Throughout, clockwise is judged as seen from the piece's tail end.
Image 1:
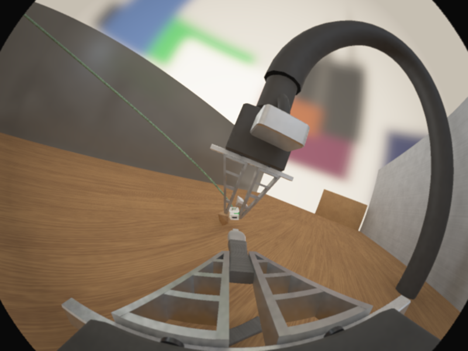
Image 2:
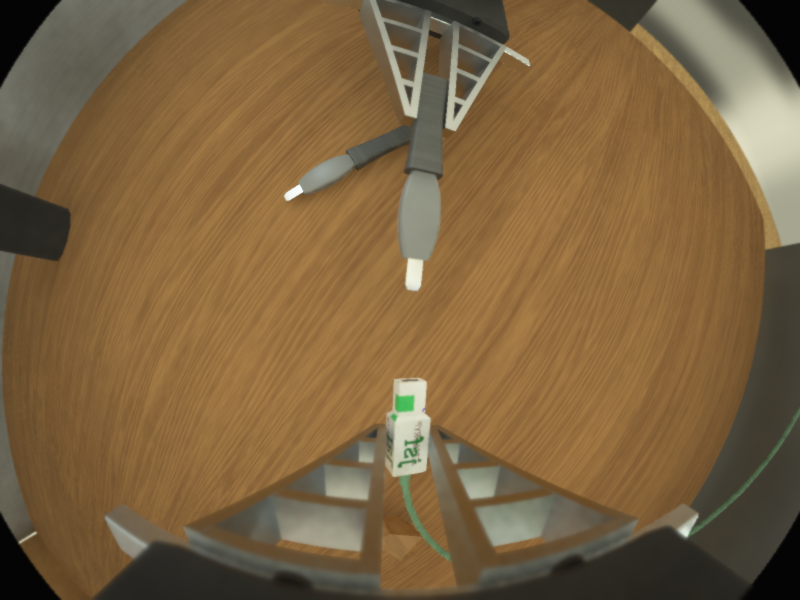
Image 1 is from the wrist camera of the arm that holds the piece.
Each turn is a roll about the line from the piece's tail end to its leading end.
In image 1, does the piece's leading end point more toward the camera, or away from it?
Away
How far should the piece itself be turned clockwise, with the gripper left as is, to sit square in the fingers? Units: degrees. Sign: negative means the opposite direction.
-5
